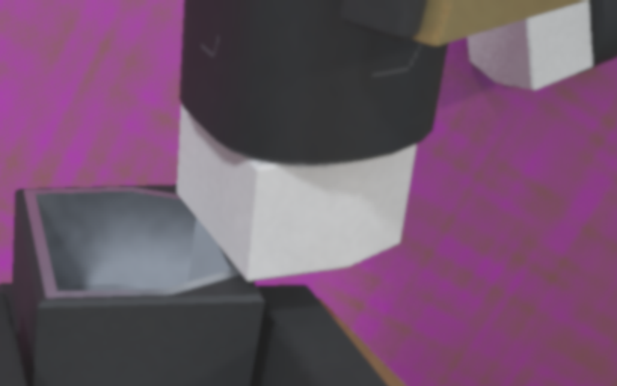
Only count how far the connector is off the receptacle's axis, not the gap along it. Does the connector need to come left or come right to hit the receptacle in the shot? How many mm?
Left, 13.1 mm
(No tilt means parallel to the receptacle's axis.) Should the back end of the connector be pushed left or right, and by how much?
Right, 4°
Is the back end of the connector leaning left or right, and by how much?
Left, 4°
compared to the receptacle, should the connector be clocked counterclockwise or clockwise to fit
clockwise
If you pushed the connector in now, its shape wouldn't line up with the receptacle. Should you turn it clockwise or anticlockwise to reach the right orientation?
Turn it clockwise.
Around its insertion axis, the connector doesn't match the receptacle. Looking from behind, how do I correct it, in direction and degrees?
Clockwise by 7°
